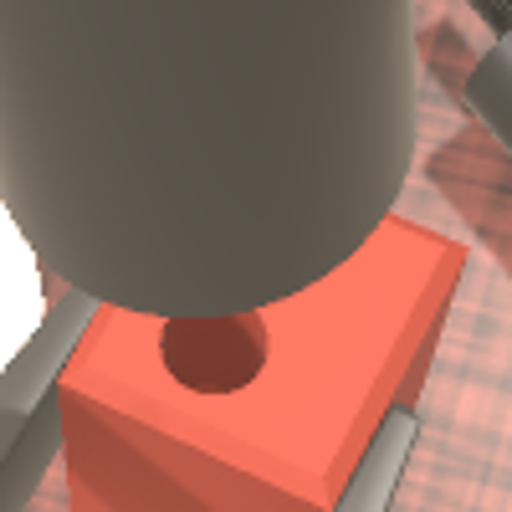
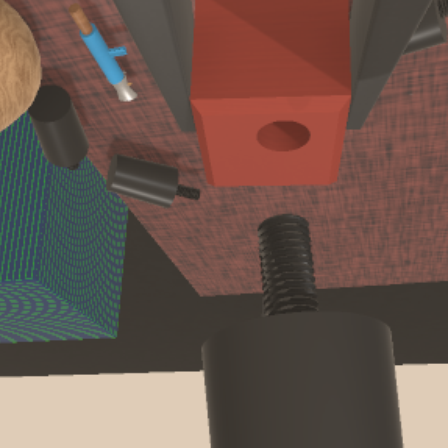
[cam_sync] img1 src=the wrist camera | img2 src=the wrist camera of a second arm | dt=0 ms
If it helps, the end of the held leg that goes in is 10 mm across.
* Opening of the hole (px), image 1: x=214, y=344
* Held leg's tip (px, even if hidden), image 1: x=221, y=256
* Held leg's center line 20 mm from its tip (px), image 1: x=204, y=145
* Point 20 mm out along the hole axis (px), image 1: x=222, y=253
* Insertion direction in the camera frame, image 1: [0.08, 0.24, 0.97]
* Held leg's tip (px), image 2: x=282, y=226
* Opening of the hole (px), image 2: x=283, y=136
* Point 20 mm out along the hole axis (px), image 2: x=282, y=228
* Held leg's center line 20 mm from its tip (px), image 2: x=292, y=324
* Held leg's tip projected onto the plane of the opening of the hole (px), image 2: x=283, y=136
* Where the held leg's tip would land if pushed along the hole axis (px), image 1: x=214, y=344
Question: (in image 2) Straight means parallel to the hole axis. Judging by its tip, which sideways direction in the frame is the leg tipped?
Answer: Left
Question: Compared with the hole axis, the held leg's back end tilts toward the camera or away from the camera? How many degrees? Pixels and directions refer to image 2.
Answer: Toward, 3°
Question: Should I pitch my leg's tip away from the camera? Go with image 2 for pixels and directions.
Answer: No.
